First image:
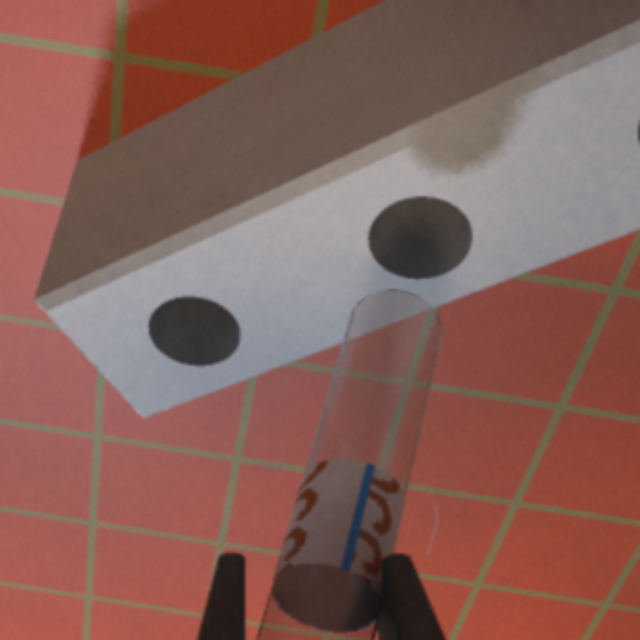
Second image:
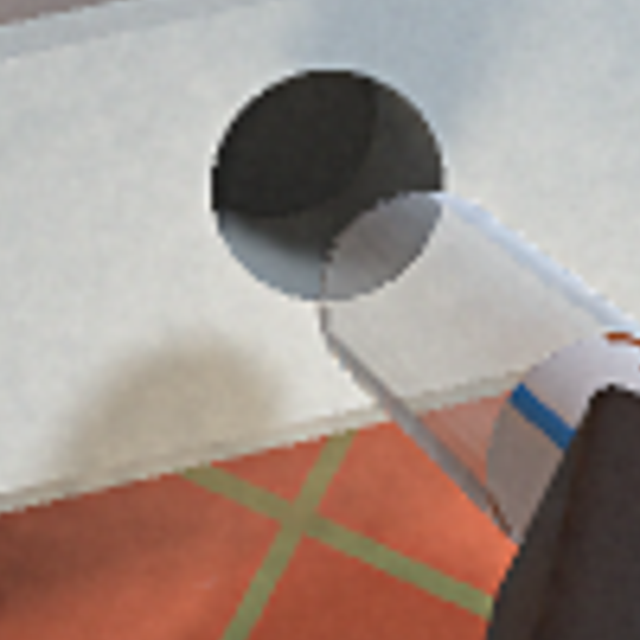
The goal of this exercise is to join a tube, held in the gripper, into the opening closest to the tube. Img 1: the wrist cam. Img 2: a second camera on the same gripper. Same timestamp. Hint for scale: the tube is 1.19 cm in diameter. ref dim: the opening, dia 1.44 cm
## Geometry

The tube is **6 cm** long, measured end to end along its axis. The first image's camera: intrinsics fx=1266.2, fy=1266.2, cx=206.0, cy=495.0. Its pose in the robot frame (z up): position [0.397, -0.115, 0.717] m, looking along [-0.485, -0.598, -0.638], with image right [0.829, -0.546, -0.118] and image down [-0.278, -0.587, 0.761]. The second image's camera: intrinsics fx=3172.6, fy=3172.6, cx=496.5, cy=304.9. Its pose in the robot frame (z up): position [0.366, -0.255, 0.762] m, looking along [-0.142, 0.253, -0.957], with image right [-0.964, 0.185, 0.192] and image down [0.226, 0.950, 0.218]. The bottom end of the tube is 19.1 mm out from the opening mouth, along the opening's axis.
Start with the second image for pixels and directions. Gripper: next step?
Swing the tube's back end 8° left and 3° up in the image, pivoting on its tip. Shift the tube 2.2 mm left and 2.5 mm up in the image. Then guide it straight in.
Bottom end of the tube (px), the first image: [396, 322]
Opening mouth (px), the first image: [420, 239]
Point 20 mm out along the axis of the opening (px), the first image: [418, 337]
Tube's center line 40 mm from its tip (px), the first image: [335, 563]
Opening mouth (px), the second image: [328, 186]
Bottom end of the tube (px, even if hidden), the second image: [416, 291]
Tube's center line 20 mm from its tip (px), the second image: [536, 395]
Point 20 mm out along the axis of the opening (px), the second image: [379, 252]
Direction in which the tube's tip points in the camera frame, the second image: [-0.32, -0.26, 0.91]
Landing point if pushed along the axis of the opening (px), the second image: [364, 225]
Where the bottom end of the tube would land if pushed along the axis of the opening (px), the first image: [399, 229]
